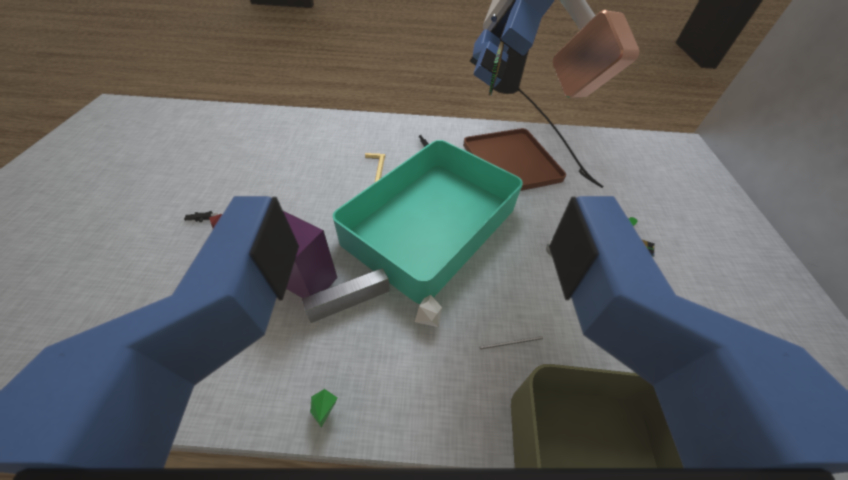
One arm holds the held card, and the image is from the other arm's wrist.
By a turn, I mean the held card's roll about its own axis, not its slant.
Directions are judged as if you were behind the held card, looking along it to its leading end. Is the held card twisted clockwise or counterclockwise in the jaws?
Clockwise

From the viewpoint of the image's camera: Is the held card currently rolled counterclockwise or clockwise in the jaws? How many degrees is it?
Counterclockwise, 27.7 degrees

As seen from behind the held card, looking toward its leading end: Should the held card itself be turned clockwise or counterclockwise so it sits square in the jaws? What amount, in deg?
Counterclockwise, 27.7 degrees
